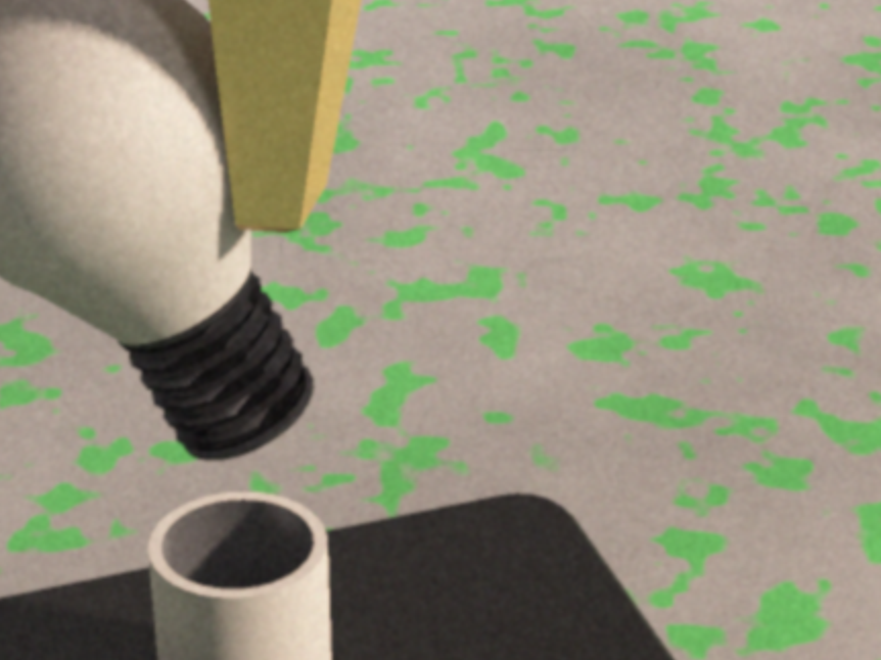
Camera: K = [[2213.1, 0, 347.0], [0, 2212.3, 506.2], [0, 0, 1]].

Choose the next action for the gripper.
Swing the held bulb's upper end 24 deg to the right and 2 deg toward the viewer, pivoting on its leading end. Move the held bulb 1.8 mm to the left and 2.9 mm away from the viewer. Then guide it straight in.
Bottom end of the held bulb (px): [250, 415]
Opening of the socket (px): [237, 543]
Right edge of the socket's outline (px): [314, 538]
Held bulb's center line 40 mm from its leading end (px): [33, 43]
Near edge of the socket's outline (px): [240, 589]
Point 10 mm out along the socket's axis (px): [232, 457]
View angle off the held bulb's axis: 62 deg
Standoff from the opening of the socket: 16.5 mm
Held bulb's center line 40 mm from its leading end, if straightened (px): [227, 2]
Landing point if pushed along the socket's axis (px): [257, 559]
